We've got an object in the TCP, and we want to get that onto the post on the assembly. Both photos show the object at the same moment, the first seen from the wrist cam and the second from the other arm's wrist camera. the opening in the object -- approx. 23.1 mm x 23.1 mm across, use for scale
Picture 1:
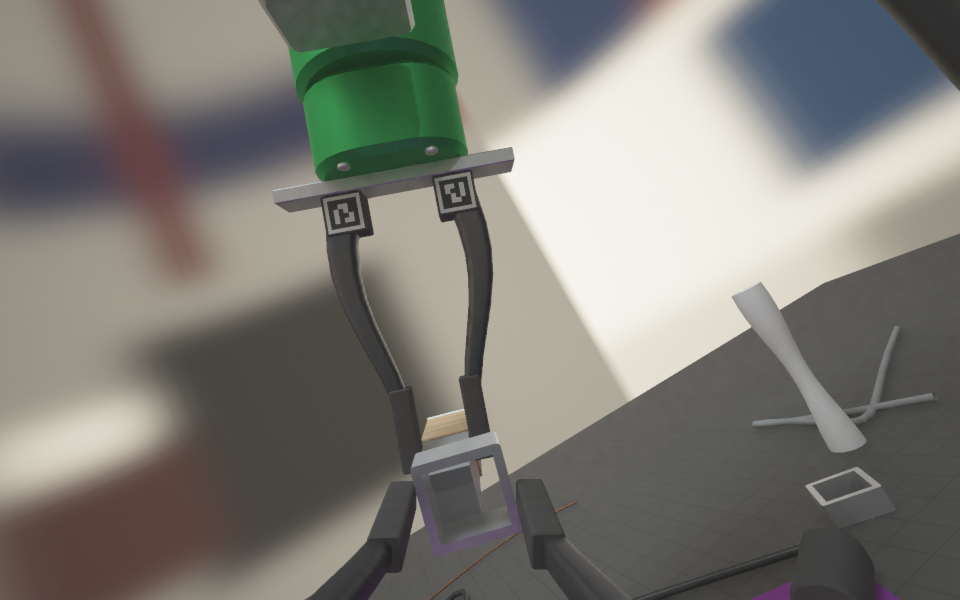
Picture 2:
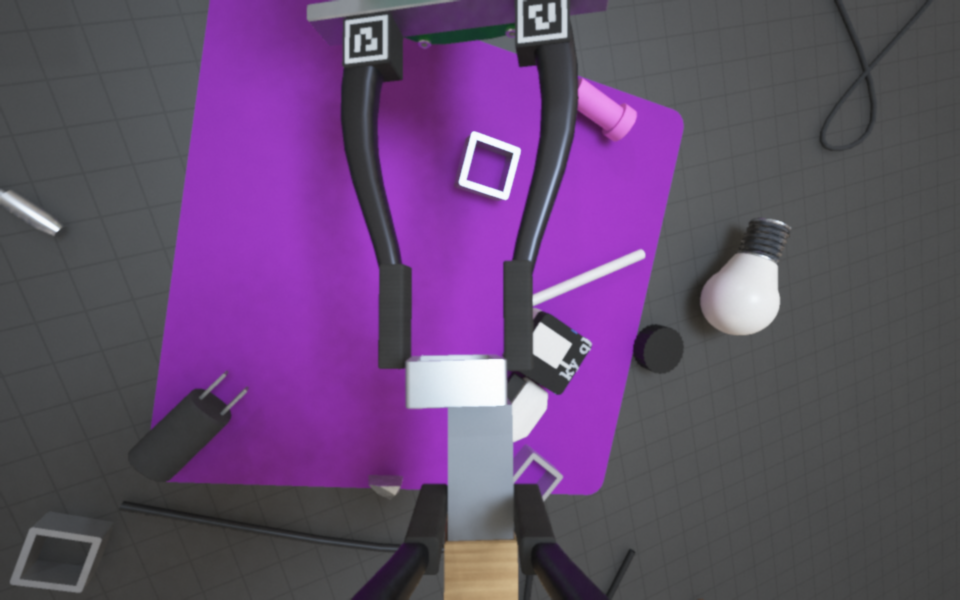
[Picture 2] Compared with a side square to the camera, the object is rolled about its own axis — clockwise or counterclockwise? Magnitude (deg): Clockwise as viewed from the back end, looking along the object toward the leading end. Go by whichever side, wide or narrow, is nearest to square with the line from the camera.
counterclockwise, 1°
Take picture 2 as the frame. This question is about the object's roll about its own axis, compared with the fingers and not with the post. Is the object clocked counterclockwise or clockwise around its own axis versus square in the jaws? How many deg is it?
counterclockwise, 15°
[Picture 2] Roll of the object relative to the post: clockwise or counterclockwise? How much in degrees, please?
counterclockwise, 1°
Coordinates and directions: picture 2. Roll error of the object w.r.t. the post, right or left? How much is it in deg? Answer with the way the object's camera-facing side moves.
right, 1°
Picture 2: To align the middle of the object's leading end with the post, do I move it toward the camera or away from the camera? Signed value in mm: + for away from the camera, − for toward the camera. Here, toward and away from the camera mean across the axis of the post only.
4.9
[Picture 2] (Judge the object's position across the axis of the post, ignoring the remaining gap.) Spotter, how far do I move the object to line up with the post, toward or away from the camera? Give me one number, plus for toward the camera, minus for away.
-4.9 mm
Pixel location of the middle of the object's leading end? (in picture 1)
(466, 482)
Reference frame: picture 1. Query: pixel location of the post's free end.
(448, 500)
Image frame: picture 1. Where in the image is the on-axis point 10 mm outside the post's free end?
(447, 514)
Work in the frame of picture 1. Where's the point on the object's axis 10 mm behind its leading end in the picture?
(466, 495)
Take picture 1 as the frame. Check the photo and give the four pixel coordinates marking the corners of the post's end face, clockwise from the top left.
(413, 479), (469, 465), (483, 520), (427, 535)
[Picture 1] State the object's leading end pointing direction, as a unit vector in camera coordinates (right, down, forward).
[-0.04, 0.00, 1.00]
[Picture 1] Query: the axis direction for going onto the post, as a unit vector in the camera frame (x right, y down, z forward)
[-0.03, -0.01, 1.00]
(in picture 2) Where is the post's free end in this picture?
(478, 400)
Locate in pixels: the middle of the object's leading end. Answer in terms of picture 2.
(455, 399)
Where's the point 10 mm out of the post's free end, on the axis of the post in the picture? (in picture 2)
(478, 369)
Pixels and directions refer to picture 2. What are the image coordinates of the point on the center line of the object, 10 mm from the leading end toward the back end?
(455, 367)
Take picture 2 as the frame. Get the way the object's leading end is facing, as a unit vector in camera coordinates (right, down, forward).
[0.02, 1.00, -0.06]
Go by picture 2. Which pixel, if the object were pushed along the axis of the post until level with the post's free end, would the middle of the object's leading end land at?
(455, 402)
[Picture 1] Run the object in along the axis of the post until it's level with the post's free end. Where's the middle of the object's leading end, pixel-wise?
(466, 481)
